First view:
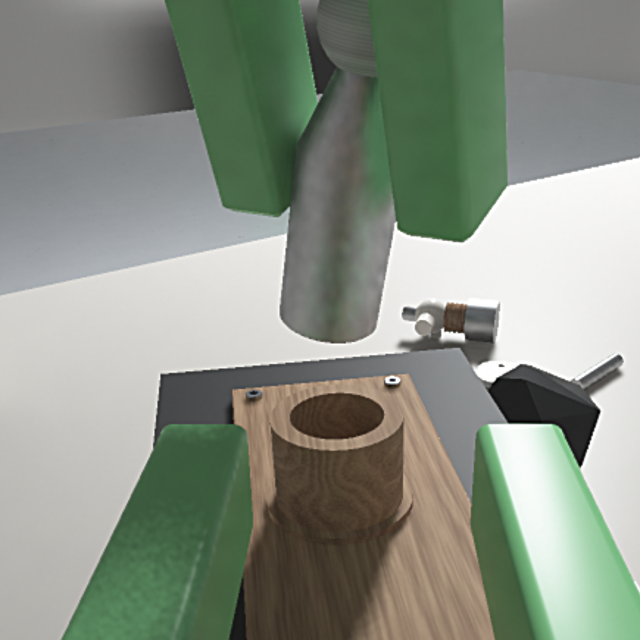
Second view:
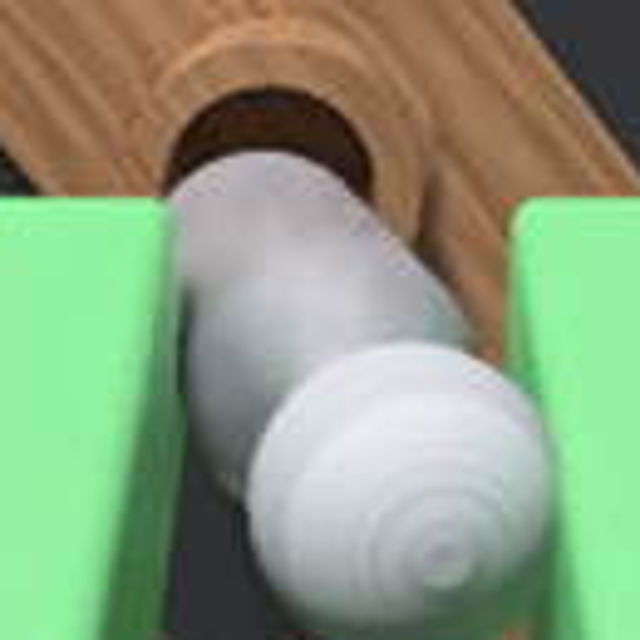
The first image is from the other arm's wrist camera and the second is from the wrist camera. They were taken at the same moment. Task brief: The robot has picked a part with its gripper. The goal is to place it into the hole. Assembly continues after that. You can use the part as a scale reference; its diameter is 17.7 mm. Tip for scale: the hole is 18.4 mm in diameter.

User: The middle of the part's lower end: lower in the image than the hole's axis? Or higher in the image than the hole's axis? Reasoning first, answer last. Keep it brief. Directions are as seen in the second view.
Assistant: Leading end at [258, 267], hole at [269, 191]
Gap along the axis ≈ 20.7 mm
Pushed straight in, it lands at [269, 211]
Its miss has a component of 20.2 px toward the bottom of the picture
Scale that way ≈ 11.5 px/mm
Offset = 20.2 / 11.5 = 1.8 mm
Final answer: lower
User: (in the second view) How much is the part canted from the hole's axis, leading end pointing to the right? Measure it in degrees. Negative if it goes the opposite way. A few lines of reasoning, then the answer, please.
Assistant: Leading end at [258, 267]
50 mm back along its center line: [407, 502]
If it were straight, that would be at [214, 501]
The difference has a component of 192.9 px to the right
At about 20.14 px/mm, that's 192.9 / 20.14 = 9.6 mm
Its tail end leans asin(9.6 / 50) = 11° that way, so its leading end points to the left
Final answer: -11
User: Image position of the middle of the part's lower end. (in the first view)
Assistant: [328, 319]
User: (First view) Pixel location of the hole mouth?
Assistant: [336, 415]
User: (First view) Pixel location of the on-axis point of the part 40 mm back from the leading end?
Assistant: [360, 91]
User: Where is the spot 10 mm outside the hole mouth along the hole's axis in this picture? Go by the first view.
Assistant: [335, 368]
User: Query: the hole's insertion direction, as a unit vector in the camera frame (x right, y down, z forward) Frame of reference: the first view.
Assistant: [0.02, 0.88, 0.48]
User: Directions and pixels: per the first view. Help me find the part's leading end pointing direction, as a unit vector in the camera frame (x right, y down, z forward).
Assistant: [-0.15, 0.82, 0.56]
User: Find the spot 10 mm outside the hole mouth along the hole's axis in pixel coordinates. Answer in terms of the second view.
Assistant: [265, 215]
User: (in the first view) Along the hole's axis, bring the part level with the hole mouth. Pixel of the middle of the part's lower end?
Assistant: [332, 419]
